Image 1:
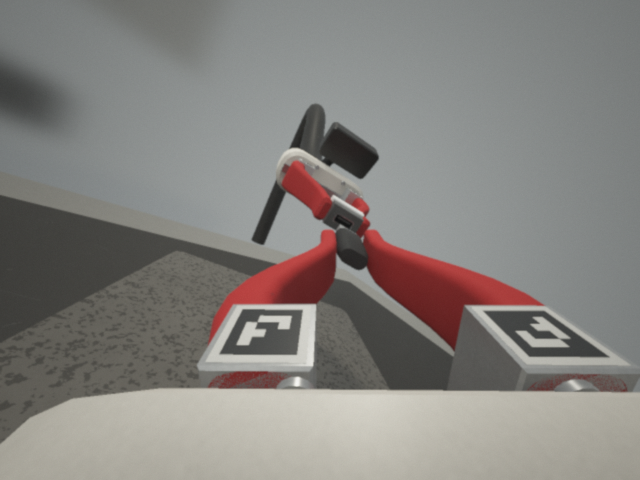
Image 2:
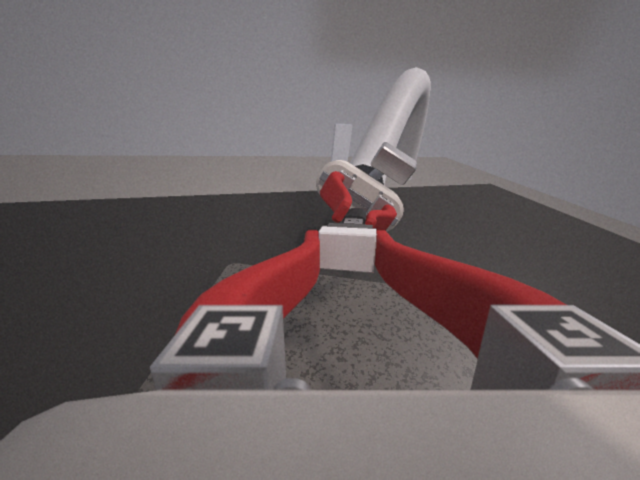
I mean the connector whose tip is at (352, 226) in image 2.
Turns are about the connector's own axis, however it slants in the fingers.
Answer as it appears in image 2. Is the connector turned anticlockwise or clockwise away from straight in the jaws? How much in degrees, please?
31° anticlockwise
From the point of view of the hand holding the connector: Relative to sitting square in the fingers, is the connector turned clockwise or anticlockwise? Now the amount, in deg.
31° clockwise
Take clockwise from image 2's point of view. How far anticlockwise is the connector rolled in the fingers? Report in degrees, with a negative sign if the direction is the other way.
31
